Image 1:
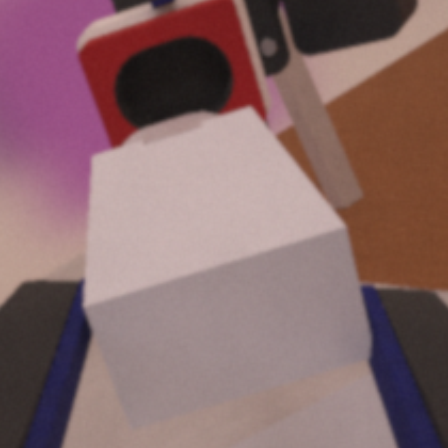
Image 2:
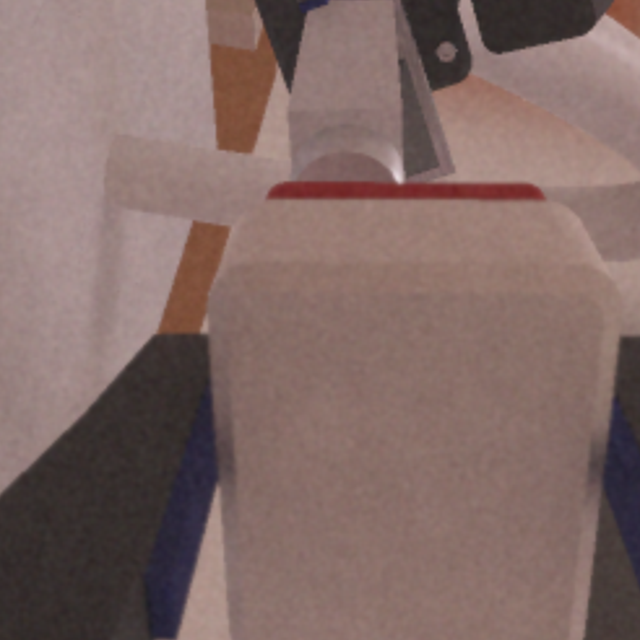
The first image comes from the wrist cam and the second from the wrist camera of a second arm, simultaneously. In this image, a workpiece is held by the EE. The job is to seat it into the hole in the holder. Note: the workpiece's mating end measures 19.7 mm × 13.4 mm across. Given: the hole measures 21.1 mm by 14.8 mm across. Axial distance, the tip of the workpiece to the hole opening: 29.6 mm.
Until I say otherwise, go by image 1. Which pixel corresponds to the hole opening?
(173, 86)

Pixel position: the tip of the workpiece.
(180, 161)

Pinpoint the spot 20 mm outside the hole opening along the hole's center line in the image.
(168, 112)

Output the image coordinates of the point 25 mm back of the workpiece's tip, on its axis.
(196, 213)

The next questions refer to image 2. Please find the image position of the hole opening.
(402, 342)

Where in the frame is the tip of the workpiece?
(347, 228)

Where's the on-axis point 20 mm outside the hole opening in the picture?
(398, 262)

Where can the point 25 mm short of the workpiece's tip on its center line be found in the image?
(350, 147)

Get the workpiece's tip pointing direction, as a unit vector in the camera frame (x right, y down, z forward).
[0.00, 0.52, -0.85]

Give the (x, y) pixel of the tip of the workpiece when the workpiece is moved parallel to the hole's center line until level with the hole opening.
(338, 337)

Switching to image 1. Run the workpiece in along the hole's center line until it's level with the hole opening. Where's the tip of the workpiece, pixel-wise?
(185, 115)

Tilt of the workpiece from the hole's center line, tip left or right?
left

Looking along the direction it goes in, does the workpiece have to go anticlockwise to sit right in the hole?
Yes

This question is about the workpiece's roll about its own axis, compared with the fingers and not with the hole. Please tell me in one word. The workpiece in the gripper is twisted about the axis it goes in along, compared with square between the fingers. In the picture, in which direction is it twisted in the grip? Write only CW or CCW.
CCW

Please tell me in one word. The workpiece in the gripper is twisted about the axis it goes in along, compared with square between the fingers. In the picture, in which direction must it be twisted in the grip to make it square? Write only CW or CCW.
CW

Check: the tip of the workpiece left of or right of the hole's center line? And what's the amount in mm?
2.2 mm right

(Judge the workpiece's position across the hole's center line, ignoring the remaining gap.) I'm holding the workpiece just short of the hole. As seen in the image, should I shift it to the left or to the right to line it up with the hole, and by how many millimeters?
To the left, 2.2 mm

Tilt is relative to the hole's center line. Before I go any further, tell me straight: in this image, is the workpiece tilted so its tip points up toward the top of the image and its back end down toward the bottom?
No

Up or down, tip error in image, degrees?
Down 2°

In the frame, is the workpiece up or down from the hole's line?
It's down from the line in the frame.
